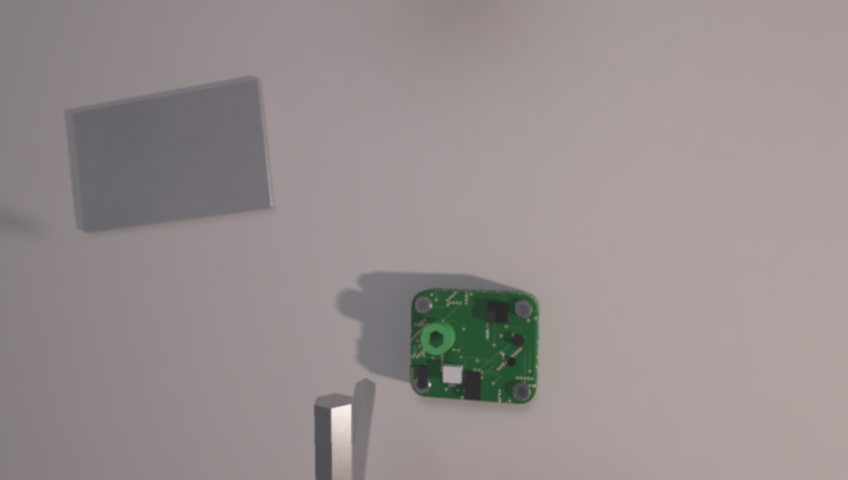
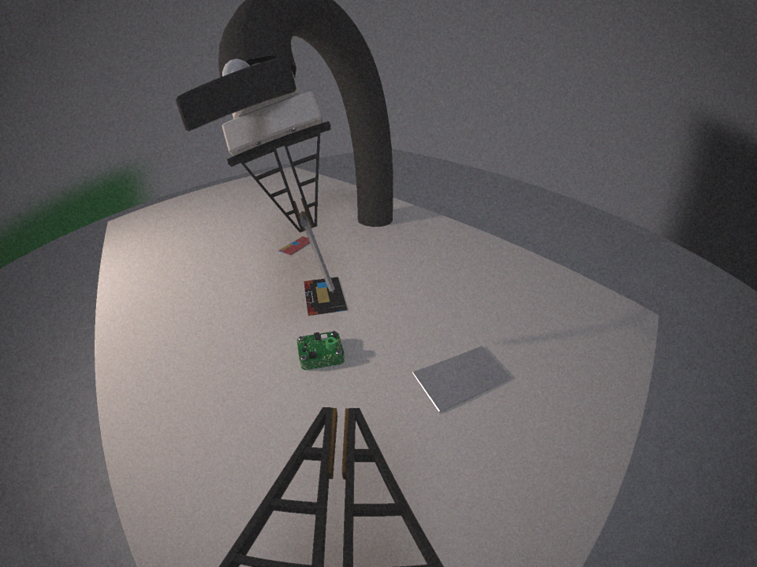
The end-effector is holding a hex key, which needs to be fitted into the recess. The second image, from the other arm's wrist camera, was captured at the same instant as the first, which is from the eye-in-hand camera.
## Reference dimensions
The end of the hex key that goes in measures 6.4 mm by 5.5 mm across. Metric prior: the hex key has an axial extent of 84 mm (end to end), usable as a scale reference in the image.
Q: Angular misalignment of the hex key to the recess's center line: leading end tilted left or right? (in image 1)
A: left

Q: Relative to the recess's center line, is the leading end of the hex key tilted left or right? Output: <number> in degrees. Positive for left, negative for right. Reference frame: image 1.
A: 15

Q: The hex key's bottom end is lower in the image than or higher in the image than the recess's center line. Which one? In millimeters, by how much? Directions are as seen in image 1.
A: 4 mm lower

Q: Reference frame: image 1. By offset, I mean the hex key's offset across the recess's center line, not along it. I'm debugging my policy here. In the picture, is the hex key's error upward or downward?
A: Downward

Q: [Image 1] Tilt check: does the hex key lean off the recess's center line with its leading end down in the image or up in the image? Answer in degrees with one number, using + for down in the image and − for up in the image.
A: -7

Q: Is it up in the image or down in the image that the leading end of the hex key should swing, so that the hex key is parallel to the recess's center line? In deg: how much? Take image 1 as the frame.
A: 7 deg down

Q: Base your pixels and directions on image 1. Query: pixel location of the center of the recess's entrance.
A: (435, 339)

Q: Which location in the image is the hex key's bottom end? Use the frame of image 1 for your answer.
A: (365, 388)

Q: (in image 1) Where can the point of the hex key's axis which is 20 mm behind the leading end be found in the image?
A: (361, 416)

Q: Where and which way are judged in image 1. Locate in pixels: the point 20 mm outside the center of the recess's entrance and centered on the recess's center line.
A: (423, 348)

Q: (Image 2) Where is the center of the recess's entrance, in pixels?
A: (330, 340)

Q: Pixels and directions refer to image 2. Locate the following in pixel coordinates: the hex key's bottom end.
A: (332, 289)

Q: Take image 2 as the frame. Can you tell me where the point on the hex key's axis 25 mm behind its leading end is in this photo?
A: (323, 268)

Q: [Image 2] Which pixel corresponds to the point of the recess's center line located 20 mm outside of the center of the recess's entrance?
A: (329, 327)

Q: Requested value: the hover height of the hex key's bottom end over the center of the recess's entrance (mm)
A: 65

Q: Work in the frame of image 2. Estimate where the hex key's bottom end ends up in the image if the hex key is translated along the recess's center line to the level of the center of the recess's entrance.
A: (336, 337)

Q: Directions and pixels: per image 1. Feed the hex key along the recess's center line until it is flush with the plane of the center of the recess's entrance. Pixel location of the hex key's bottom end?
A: (418, 348)
